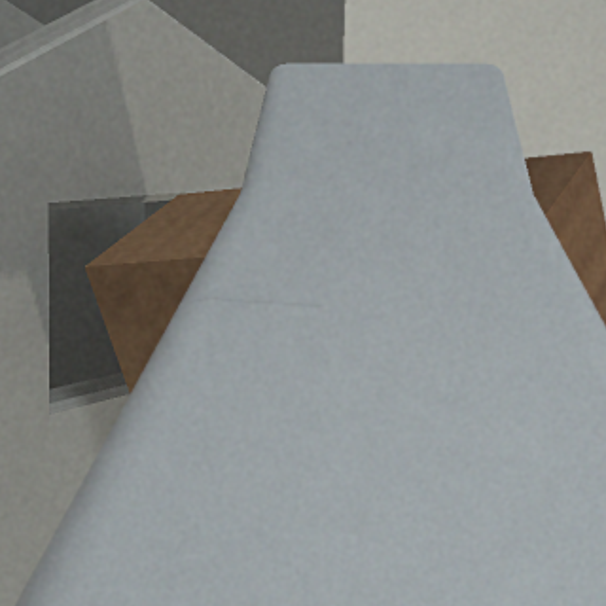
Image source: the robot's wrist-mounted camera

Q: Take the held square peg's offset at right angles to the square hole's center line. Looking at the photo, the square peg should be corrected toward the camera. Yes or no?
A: No
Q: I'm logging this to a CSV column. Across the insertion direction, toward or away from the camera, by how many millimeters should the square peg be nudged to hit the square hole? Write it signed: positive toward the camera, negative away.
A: -0.8
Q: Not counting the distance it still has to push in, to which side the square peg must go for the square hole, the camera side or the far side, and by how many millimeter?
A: To the far side, 0.8 mm.
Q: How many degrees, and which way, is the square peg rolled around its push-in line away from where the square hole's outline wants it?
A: 20° counterclockwise.
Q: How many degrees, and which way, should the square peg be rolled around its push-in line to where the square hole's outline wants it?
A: 20° clockwise.
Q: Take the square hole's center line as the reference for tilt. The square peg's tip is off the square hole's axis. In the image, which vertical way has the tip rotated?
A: Down
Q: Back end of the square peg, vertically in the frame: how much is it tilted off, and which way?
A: 10°, up
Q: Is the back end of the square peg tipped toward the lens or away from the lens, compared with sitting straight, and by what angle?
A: Away from the lens, 3°
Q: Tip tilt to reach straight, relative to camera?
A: 3° away from the camera.
